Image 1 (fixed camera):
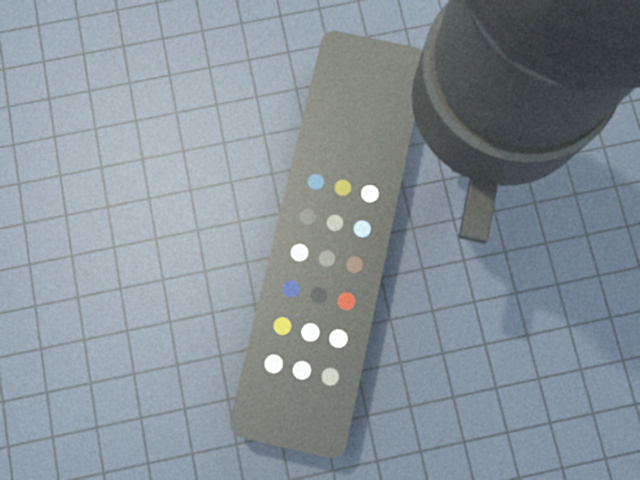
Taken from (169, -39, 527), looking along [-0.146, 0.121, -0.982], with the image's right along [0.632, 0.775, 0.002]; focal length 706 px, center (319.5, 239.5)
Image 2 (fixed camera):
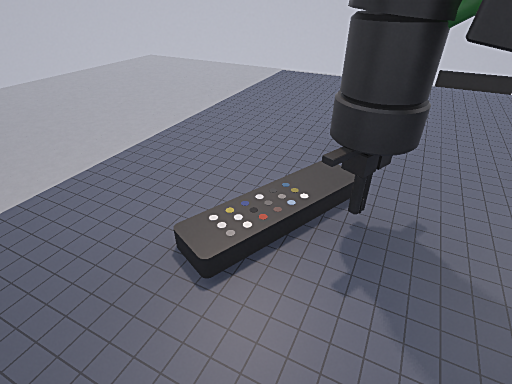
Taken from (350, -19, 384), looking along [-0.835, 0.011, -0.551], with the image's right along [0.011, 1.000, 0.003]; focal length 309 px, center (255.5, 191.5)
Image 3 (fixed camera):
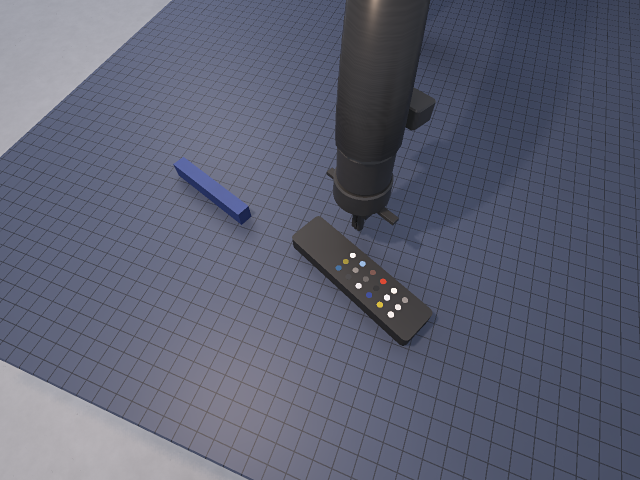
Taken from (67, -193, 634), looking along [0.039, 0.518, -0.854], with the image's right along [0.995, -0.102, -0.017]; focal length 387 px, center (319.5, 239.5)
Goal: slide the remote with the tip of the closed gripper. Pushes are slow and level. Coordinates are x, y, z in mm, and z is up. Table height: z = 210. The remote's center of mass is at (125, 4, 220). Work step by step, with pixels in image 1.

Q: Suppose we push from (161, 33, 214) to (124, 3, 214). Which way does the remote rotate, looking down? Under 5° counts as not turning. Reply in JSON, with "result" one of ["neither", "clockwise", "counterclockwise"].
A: Center of mass: (332, 236)
Path: (432, 259) to (329, 237)
The line of the push goes through the center of mass.
That leaves almost no lever to turn it.
Answer: {"result": "neither"}
